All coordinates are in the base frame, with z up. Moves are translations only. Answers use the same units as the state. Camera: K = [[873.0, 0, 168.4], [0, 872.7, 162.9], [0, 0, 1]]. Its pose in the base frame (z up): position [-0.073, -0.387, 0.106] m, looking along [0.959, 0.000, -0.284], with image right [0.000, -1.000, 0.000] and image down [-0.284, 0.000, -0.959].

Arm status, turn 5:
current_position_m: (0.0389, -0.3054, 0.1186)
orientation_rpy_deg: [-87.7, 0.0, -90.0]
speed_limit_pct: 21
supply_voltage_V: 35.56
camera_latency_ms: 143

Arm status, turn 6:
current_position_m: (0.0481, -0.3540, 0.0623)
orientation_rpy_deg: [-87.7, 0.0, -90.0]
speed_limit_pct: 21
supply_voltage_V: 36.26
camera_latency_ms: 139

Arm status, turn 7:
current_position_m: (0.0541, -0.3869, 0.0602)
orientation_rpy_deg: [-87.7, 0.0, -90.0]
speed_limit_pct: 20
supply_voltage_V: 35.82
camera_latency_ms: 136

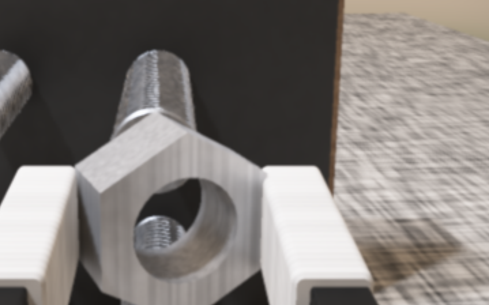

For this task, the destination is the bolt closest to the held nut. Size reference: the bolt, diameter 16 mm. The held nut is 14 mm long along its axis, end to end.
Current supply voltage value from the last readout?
35.82 V
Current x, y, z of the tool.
(0.0541, -0.3869, 0.0602)
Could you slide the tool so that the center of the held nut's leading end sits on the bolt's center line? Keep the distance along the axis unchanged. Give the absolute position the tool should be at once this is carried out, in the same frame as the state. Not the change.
(0.0541, -0.3867, 0.0638)
